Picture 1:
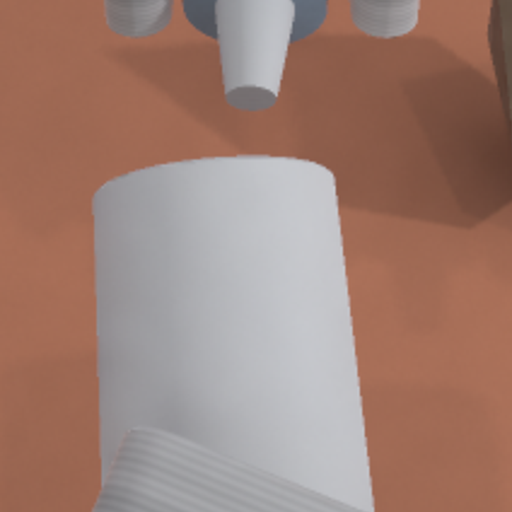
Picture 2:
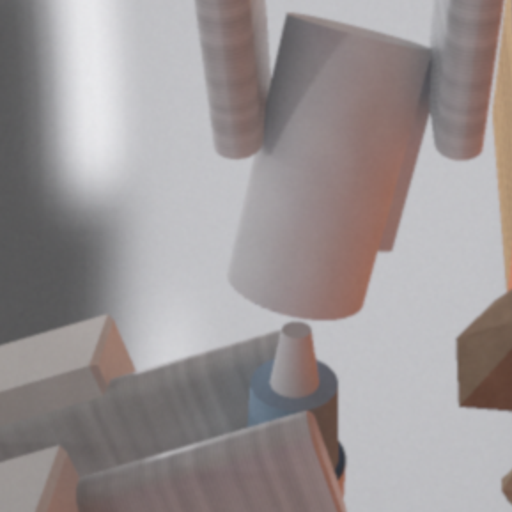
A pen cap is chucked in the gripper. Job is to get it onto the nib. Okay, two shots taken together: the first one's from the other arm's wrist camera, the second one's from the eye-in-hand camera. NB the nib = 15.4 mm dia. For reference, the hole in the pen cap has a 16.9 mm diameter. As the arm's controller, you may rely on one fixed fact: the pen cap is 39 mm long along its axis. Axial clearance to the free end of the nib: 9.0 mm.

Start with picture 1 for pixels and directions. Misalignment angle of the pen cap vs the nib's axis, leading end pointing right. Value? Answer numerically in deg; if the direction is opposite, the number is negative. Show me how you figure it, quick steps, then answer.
Leading end at x=214, y=186
20 mm back along its center line: x=233, y=439
If it were straight, that would be at x=198, y=434
The difference has a component of 34.7 px right
At about 13.08 px/mm, that's 34.7 / 13.08 = 2.7 mm
Its back end leans asin(2.7 / 20) = 8° that way, so its leading end points left
=> -8
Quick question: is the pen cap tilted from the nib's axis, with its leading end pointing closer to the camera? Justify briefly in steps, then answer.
If it were straight, the pen cap would be seen about 66° from end-on
It's seen about 77° from end-on
Its back end leans 77 - 66 = 11° farther from the camera, so its leading end points closer to the camera
=> Yes
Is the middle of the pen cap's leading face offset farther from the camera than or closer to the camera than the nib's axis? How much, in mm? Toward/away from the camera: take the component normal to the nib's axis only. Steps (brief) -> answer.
Picture 1: leading end at x=214, y=186, nib at x=251, y=98
Picture 2: leading end at x=295, y=288, nib at x=296, y=329
Let g be the gap along the axis, d the offset away from picture 1's camera, and s the offset to the right in picture 1
s ≈ -2.8 mm
In picture 1 it looks 7.6 mm out along the axis: 0.88 g + 0.48 d + 0.01 s = 7.6
In picture 2 it looks -0.4 mm across the axis (right is positive): 1.0 d - 0.01 s = -0.4
Solving: g = 8.9 mm, d = -0.4 mm
=> 0.4 mm closer
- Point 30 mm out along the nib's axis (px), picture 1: x=235, y=452
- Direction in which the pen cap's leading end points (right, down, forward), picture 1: [-0.09, -0.92, 0.39]
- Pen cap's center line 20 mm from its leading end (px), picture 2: x=327, y=159
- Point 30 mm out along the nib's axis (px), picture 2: x=303, y=147
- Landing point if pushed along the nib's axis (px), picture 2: x=293, y=340
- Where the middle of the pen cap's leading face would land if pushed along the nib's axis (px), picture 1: x=220, y=94
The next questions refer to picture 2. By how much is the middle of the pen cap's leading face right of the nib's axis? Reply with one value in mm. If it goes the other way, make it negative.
-0.4
